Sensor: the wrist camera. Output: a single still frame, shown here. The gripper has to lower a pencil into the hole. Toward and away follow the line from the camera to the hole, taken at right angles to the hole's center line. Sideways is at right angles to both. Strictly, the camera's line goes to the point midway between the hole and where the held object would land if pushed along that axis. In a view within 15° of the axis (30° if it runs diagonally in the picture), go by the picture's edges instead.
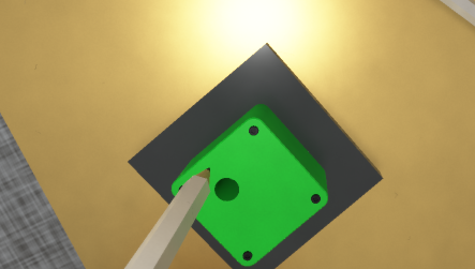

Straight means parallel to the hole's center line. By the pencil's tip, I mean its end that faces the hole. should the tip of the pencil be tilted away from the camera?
yes
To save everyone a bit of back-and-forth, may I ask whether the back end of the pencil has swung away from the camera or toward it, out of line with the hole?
Away
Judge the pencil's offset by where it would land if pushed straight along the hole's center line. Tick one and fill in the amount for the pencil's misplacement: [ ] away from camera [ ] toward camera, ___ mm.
Toward camera, 8.0 mm
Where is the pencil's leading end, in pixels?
[209, 168]
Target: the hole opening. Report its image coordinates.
[226, 189]
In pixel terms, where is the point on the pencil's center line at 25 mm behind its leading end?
[195, 190]
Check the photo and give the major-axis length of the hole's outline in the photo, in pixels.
25
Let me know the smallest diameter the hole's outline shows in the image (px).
23
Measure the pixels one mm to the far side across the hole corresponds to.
2.2
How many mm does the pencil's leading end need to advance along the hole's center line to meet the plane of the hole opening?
8.7 mm
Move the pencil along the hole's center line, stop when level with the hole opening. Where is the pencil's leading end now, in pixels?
[212, 163]
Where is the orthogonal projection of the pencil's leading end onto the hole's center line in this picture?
[223, 196]
